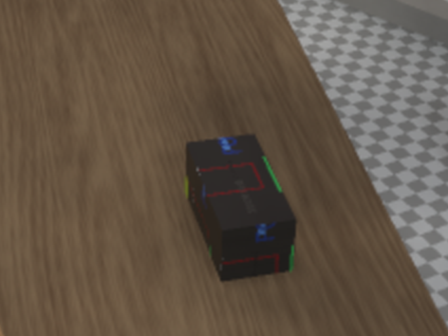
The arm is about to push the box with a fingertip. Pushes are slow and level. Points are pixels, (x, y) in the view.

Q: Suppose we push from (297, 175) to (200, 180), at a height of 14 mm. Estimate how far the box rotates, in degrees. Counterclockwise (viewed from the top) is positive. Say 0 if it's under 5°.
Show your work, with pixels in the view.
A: In the view, it goes mostly left.
The center of mass is at (238, 205).
The push's line passes above the center of mass.
Pushing left, above the center of mass, turns it counterclockwise.
Answer: 43
